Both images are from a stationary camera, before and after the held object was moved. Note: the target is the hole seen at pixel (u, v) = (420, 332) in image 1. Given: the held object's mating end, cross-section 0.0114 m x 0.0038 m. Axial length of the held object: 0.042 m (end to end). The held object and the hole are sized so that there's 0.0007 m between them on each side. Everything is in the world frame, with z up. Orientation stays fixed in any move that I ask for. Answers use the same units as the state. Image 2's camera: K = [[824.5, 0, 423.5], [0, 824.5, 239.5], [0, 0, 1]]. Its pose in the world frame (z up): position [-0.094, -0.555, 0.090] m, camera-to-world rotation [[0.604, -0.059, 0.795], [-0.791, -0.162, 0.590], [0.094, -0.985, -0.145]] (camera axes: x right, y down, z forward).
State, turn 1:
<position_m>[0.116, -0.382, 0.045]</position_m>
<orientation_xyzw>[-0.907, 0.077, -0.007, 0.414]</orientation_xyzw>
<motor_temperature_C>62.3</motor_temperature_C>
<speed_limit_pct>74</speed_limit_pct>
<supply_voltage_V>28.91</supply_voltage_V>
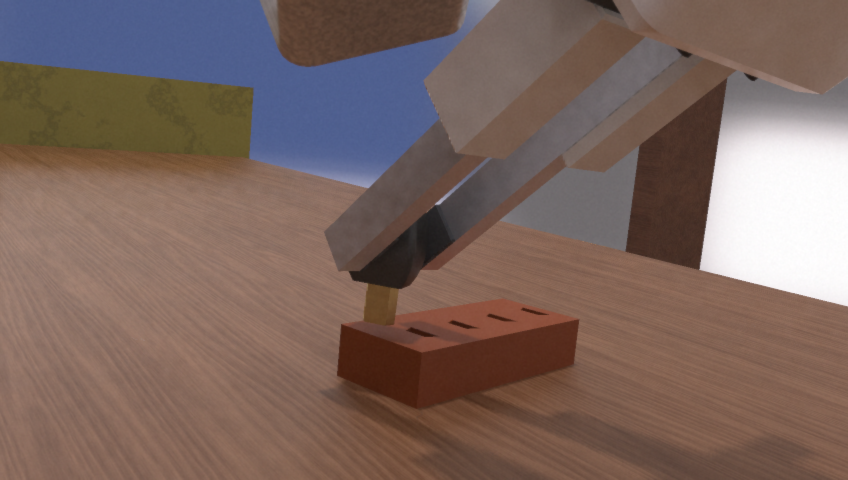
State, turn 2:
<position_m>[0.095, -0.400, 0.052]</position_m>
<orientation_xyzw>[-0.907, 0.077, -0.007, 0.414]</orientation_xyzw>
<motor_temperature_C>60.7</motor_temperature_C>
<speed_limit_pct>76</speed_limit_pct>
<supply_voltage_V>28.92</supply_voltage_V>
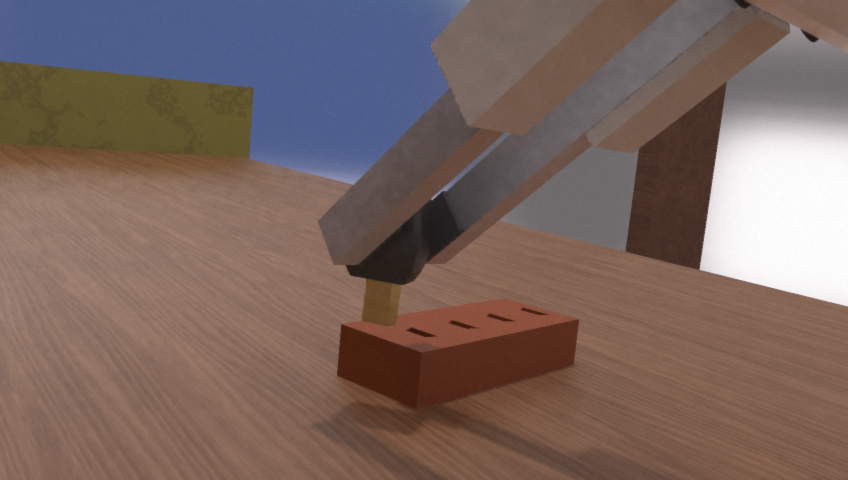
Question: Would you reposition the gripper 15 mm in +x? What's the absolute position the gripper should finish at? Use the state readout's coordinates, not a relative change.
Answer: [0.110, -0.400, 0.052]
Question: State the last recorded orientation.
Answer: [-0.907, 0.077, -0.007, 0.414]
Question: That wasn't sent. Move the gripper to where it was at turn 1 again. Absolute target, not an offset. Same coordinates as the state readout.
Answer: [0.116, -0.382, 0.045]
